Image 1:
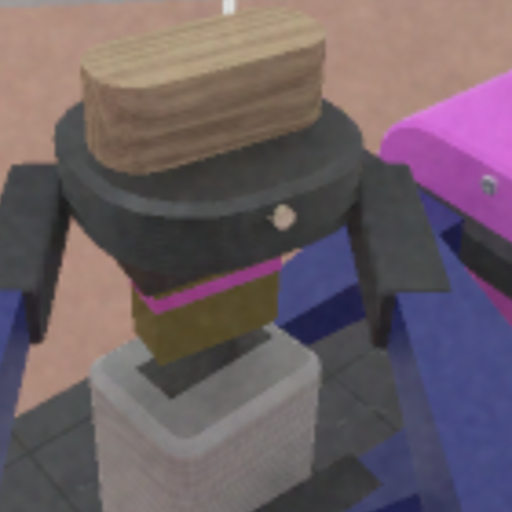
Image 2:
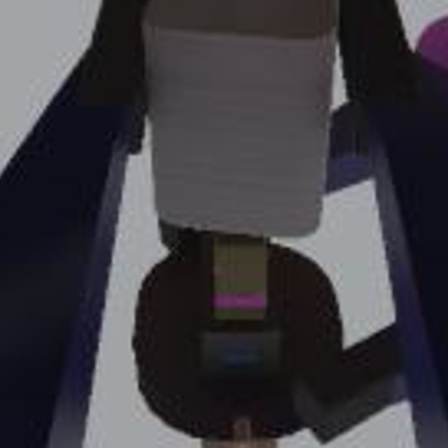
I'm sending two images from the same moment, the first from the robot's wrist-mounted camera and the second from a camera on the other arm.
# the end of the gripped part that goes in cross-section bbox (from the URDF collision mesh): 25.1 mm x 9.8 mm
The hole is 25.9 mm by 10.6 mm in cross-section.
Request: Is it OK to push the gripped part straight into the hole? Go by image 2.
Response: Not yet. Twist the gripped part 11.3° counterclockwise, as seen from its back end. Then guide it straight in.
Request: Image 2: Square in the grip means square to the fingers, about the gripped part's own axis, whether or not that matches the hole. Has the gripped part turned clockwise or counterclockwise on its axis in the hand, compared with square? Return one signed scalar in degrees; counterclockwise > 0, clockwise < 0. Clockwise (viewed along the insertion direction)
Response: 30.1
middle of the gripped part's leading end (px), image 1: x=205, y=328
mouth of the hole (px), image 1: x=206, y=352
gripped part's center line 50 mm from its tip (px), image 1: x=205, y=84
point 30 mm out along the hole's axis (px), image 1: x=206, y=222
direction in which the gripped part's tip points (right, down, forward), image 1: [0.04, 0.82, 0.57]
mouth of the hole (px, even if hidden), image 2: x=238, y=180
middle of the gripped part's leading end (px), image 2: x=238, y=203
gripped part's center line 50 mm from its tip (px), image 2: x=237, y=371
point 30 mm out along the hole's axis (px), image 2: x=237, y=290
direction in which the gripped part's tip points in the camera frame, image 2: [-0.01, -0.87, -0.50]
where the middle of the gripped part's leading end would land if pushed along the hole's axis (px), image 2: x=238, y=179
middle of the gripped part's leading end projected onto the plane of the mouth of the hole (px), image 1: x=205, y=352
